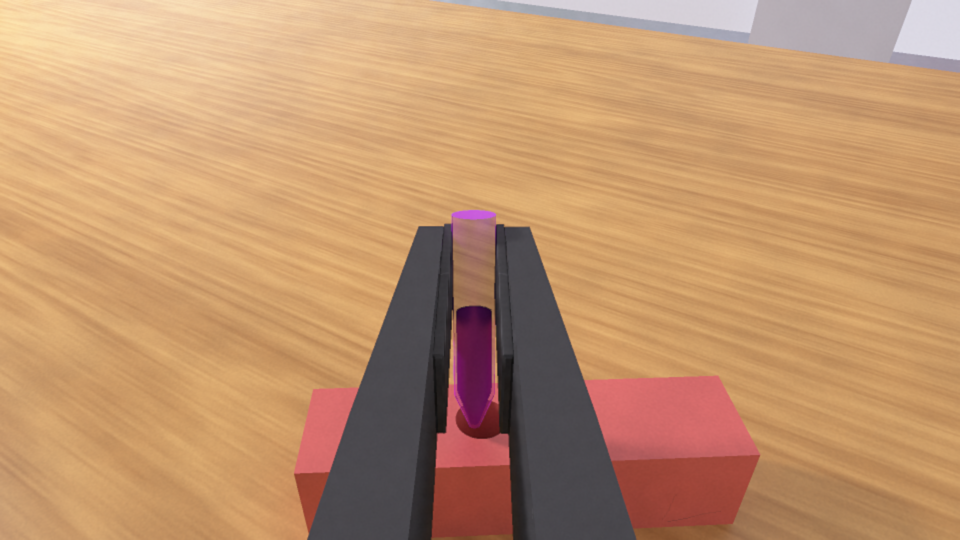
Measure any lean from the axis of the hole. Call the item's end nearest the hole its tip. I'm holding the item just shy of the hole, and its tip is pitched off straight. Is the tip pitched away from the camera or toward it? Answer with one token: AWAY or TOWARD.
TOWARD
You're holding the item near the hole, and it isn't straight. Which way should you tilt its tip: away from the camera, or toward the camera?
away
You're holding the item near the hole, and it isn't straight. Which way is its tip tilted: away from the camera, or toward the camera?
toward
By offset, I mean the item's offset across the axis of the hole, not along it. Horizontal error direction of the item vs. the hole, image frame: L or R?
L
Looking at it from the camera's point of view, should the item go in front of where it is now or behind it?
behind
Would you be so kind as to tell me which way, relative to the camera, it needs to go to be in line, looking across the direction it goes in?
Away from the camera
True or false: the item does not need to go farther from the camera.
False
